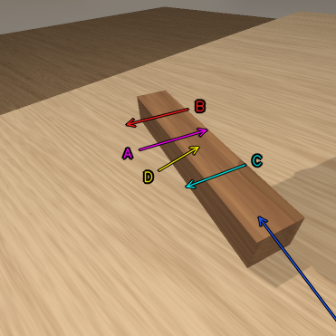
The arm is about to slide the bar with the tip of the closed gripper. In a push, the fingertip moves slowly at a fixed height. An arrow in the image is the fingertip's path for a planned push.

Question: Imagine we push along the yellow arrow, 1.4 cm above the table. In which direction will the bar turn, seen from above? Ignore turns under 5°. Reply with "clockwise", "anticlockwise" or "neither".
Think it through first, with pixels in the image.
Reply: The push goes from (158, 170) to (198, 147).
In the image, it goes mostly right.
The center of mass is at (193, 151).
The push's line passes through the center of mass.
Pushing right, through the center of mass, slides it with almost no turn.
Answer: neither
